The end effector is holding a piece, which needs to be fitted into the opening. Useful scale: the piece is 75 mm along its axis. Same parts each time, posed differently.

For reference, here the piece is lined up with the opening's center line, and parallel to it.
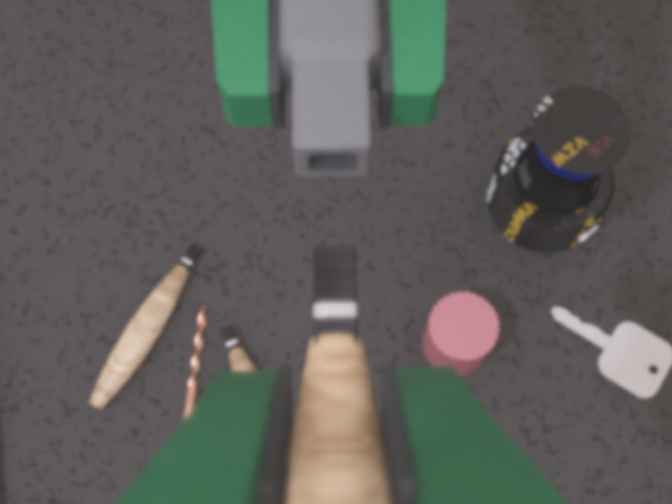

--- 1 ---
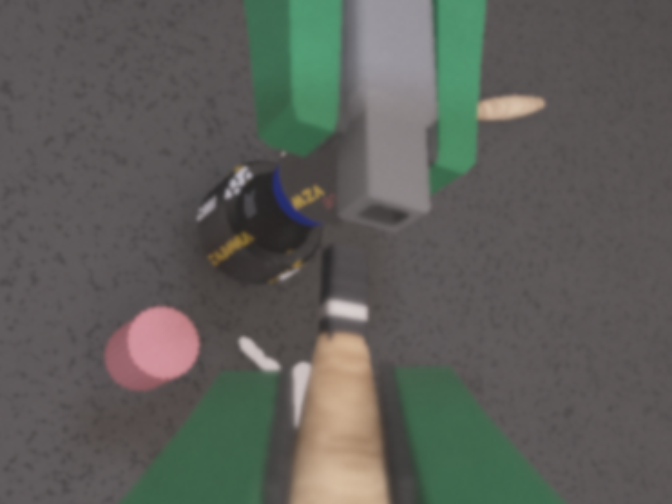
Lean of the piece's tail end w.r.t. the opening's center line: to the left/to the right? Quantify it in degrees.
Left, 2°
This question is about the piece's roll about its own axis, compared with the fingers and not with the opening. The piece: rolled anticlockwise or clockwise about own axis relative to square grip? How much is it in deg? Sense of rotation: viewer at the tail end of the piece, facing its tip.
Clockwise, 26°
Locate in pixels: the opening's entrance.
(383, 215)
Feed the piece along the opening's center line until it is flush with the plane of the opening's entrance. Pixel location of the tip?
(344, 202)
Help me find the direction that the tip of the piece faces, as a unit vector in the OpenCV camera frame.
[0.01, -0.94, 0.35]
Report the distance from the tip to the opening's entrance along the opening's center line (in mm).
6.1 mm

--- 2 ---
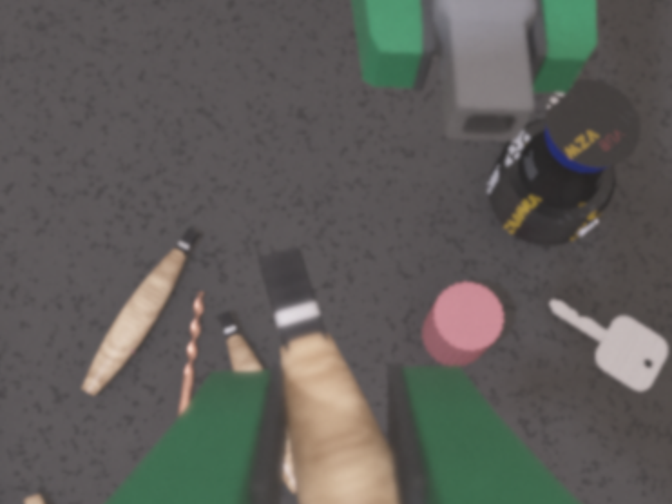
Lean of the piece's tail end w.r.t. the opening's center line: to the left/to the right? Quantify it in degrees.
Right, 16°
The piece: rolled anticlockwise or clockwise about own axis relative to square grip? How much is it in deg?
0°
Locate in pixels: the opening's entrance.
(489, 124)
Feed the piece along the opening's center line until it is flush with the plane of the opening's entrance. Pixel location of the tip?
(279, 145)
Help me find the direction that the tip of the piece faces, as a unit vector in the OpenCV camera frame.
[-0.31, -0.90, 0.30]
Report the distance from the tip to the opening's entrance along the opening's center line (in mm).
13.8 mm

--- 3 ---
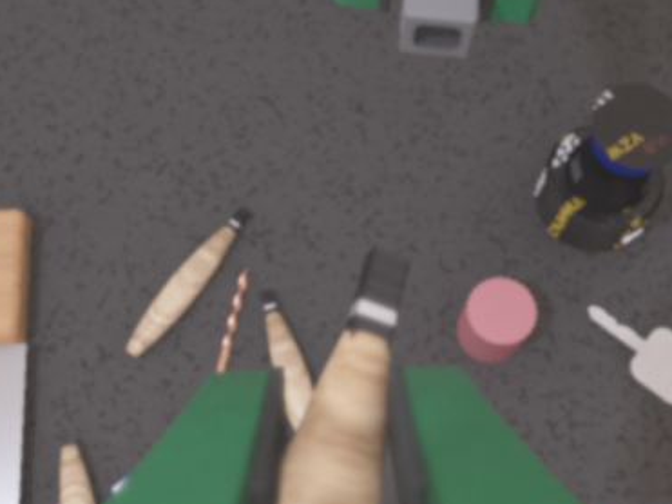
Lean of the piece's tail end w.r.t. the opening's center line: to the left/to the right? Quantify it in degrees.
Left, 9°
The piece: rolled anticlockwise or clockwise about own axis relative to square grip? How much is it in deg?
Clockwise, 19°
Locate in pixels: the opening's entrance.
(437, 37)
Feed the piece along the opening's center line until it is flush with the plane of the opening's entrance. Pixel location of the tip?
(402, 55)
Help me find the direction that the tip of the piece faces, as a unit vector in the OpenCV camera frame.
[0.22, -0.89, 0.40]
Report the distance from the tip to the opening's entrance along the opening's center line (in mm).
27.5 mm
